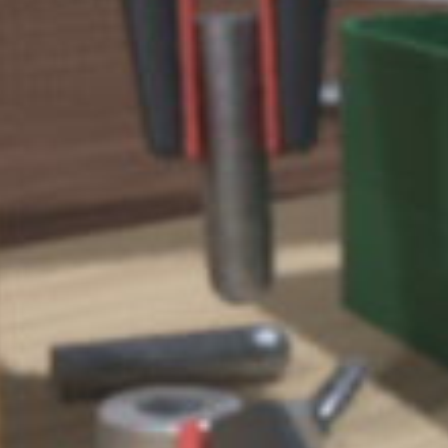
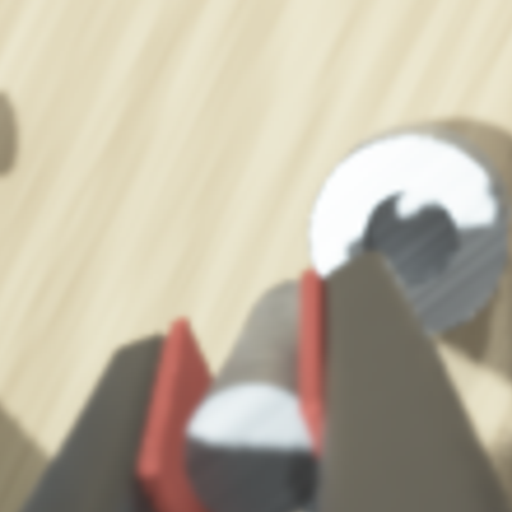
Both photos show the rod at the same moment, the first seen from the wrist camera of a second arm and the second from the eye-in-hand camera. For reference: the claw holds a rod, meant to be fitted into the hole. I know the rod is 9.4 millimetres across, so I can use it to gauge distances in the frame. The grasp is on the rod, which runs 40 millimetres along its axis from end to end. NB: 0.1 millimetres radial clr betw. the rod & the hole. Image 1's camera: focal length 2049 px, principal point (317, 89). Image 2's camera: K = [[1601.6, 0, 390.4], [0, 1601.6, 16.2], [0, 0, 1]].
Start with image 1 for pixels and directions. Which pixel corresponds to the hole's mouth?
(170, 406)

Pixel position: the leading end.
(242, 304)

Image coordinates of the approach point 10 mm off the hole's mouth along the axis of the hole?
(168, 335)

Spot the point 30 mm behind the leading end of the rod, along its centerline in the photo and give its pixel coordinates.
(230, 88)

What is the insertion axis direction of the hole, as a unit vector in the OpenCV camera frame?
[0.01, 0.99, 0.14]

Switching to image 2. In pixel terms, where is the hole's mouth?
(410, 237)

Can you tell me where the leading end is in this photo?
(302, 320)

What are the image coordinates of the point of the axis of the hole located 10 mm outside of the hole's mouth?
(403, 256)

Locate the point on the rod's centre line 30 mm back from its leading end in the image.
(269, 415)

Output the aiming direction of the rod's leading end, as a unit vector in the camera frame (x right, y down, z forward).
[0.02, -0.03, 1.00]

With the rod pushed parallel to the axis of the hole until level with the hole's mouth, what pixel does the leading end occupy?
(320, 289)

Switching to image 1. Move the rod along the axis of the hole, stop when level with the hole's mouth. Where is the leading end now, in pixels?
(244, 402)
